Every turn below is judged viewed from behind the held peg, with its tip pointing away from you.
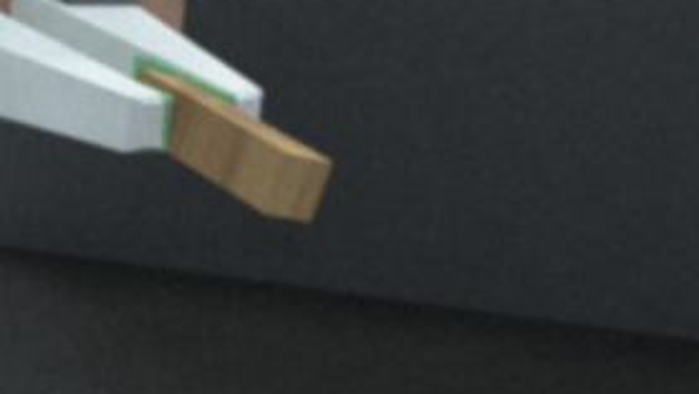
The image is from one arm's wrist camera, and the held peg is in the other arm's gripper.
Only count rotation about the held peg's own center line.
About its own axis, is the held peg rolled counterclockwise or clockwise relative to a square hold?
counterclockwise
